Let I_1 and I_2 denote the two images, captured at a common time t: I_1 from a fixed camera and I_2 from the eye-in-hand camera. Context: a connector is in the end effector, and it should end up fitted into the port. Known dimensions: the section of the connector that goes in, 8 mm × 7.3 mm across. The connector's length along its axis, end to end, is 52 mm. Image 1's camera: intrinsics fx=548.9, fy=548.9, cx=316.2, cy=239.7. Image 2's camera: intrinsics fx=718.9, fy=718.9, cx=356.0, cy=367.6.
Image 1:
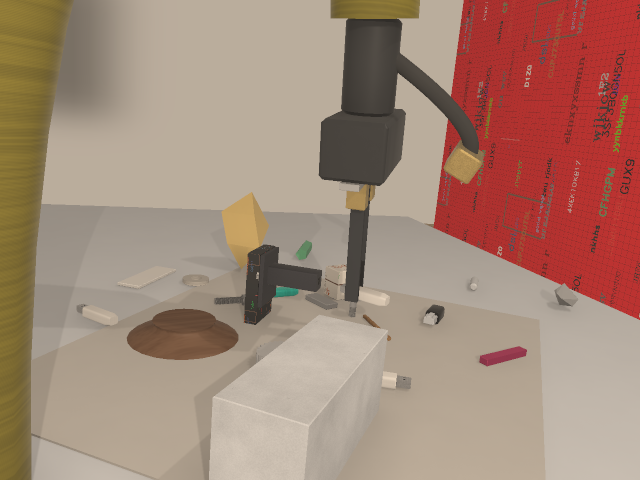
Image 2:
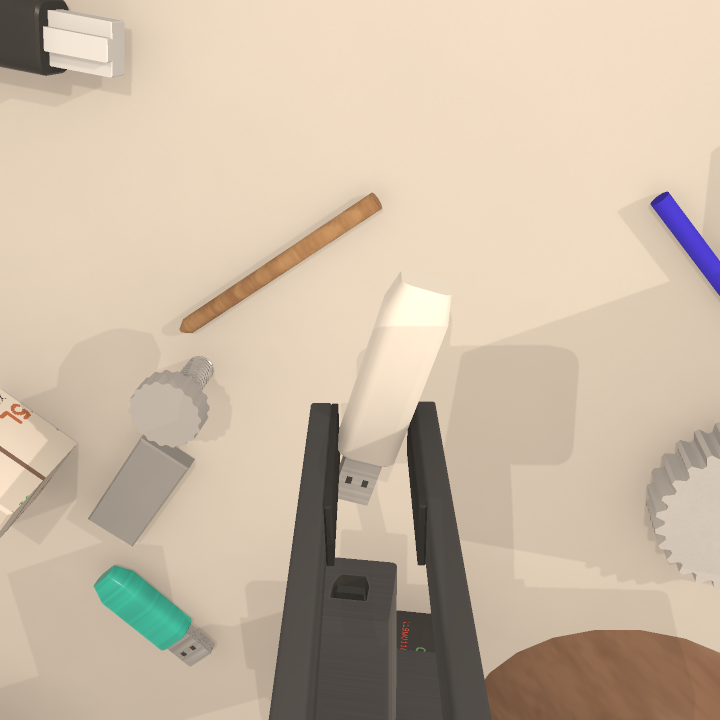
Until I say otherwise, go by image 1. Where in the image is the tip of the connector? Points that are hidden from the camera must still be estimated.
[341, 287]
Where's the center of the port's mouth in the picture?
[319, 280]
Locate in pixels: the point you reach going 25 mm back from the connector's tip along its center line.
[363, 294]
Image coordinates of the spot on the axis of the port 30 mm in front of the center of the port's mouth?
[347, 285]
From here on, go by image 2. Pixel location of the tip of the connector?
[349, 491]
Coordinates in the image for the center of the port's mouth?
[350, 587]
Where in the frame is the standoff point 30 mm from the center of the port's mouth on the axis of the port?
[347, 481]
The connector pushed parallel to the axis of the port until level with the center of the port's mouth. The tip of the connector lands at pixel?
[352, 576]
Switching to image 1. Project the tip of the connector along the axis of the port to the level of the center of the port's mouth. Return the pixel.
[318, 284]
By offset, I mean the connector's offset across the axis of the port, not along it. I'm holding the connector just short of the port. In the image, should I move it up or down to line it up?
up
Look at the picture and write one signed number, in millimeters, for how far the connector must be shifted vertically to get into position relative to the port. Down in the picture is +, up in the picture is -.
-3 mm
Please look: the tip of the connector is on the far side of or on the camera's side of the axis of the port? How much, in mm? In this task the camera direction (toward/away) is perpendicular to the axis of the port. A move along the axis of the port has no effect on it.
Far side, 1 mm
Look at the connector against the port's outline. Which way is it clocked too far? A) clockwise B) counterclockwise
B
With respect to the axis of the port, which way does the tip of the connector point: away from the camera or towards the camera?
Away
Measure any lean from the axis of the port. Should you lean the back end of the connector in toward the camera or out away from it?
away
